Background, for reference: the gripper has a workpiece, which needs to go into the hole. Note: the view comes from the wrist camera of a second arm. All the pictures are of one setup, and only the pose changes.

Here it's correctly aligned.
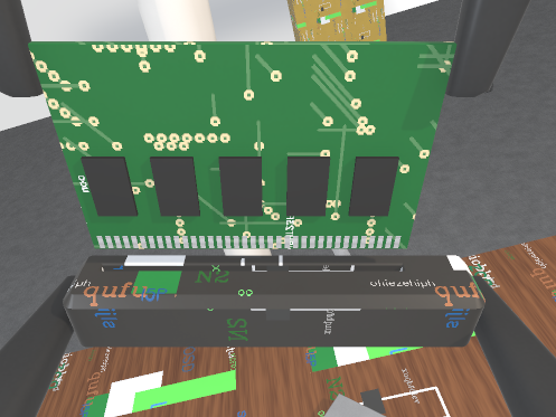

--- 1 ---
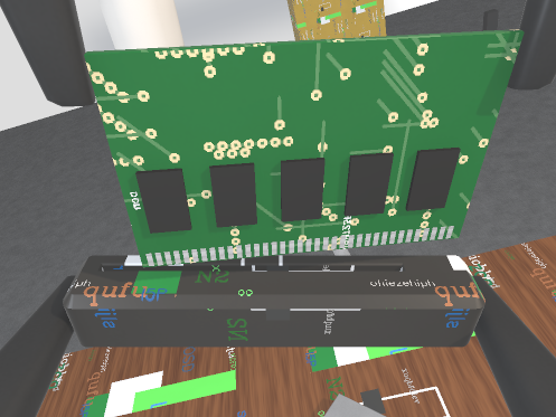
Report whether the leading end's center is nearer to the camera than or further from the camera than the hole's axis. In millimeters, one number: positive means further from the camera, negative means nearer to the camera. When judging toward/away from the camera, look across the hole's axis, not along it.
-2.4
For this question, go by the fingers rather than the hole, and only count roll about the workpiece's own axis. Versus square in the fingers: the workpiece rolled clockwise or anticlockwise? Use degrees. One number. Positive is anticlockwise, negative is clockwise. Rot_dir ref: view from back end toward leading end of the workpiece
0.0
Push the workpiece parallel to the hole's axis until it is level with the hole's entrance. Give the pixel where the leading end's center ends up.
(303, 273)
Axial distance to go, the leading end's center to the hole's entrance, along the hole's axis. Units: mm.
7.2 mm

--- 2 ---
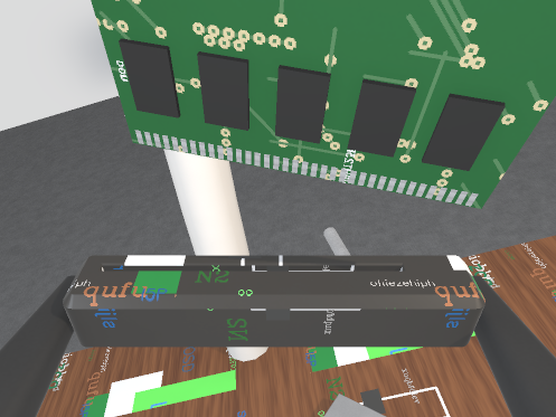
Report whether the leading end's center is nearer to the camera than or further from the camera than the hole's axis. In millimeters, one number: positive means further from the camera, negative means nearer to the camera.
-0.1
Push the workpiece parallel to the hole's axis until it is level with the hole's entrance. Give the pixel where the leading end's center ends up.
(297, 267)
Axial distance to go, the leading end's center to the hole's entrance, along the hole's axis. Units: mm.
26.1 mm

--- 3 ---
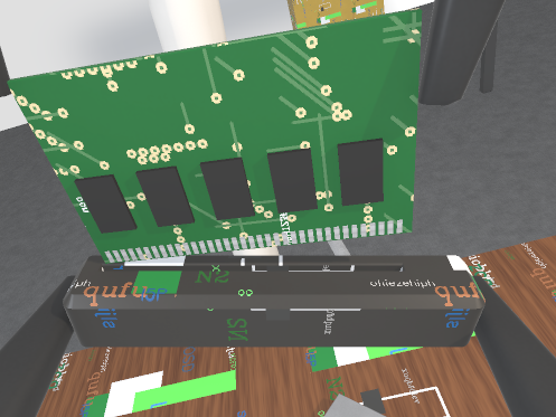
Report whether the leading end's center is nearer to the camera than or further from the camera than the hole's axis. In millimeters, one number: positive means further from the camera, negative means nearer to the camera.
-0.1
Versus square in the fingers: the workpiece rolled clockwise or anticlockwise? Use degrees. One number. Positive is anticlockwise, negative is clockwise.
0.1
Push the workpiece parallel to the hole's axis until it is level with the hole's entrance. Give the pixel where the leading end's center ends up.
(252, 267)
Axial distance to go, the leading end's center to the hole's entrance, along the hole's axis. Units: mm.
6.3 mm

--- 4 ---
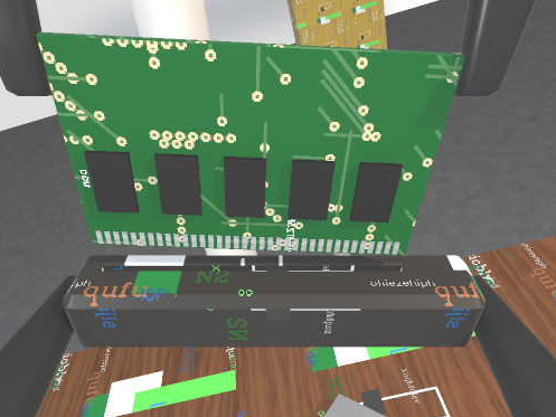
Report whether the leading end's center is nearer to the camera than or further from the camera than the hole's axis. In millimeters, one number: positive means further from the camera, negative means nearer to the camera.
-0.1
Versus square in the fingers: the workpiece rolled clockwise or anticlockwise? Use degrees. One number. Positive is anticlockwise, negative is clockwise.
0.0
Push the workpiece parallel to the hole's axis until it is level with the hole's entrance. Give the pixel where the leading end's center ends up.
(251, 267)
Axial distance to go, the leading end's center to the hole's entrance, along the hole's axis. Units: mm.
6.1 mm

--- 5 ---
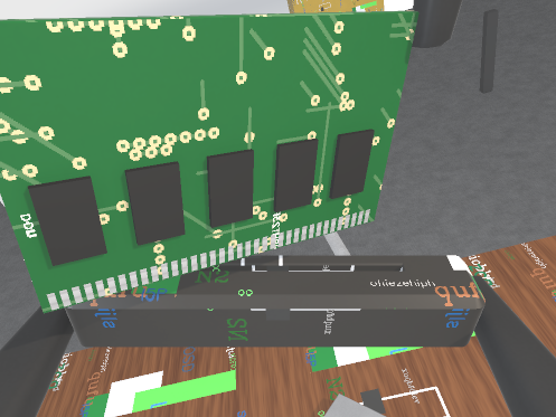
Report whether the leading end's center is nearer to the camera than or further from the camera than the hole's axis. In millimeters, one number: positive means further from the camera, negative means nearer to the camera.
-11.3
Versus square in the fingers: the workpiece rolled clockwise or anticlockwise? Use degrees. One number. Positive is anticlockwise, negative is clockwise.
0.0
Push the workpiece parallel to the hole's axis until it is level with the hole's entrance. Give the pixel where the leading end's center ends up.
(238, 299)
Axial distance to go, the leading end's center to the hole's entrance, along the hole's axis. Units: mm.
12.1 mm

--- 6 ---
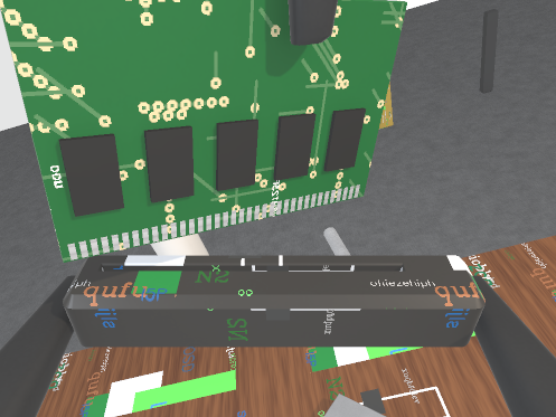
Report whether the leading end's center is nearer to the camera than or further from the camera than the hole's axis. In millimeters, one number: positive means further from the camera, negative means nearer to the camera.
0.3
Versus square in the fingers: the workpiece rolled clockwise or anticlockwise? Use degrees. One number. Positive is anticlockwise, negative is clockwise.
14.9
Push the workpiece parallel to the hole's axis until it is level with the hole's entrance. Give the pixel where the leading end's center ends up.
(240, 267)
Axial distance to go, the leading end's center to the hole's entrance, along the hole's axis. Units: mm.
13.3 mm

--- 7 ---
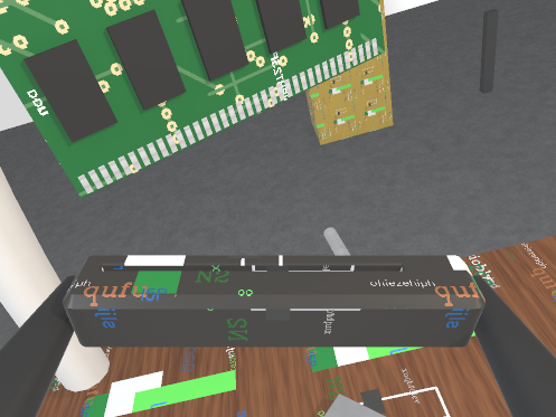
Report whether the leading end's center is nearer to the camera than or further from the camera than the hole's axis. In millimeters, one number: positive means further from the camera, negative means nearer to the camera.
7.2
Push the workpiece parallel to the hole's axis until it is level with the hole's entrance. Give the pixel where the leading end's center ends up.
(253, 249)
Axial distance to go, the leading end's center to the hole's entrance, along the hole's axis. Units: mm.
35.2 mm
